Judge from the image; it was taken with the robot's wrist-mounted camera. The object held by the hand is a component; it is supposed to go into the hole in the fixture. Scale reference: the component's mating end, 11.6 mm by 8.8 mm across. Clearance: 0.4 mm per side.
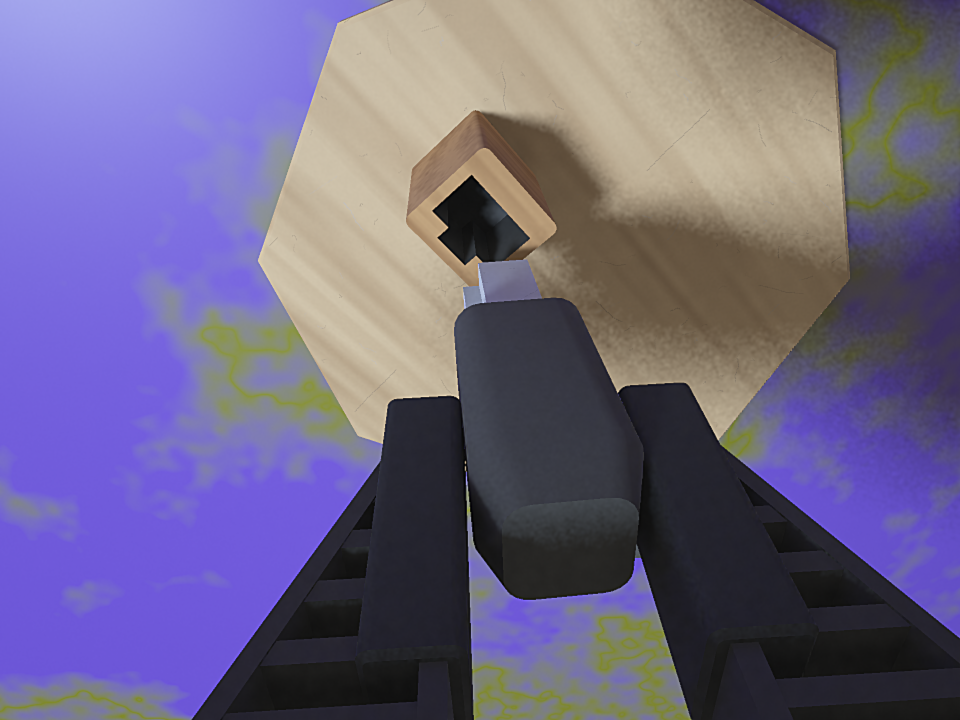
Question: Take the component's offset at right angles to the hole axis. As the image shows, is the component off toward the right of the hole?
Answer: Yes
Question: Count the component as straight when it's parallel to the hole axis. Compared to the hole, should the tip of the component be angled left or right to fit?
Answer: Right.
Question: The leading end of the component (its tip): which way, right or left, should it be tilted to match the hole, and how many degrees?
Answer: Right, 2°
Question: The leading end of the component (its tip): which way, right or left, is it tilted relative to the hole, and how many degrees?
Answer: Left, 2°
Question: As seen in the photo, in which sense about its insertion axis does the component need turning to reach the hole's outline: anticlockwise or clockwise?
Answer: anticlockwise
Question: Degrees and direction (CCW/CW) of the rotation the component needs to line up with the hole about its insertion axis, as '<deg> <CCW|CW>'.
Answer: 39 CCW
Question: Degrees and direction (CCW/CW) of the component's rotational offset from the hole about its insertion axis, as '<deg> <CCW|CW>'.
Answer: 39 CW
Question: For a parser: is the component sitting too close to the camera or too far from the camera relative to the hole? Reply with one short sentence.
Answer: It is too far from the camera.
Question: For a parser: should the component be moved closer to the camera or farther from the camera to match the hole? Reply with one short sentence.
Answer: It should be moved closer to the camera.
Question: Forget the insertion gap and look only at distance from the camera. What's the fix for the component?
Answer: Move it toward the camera.
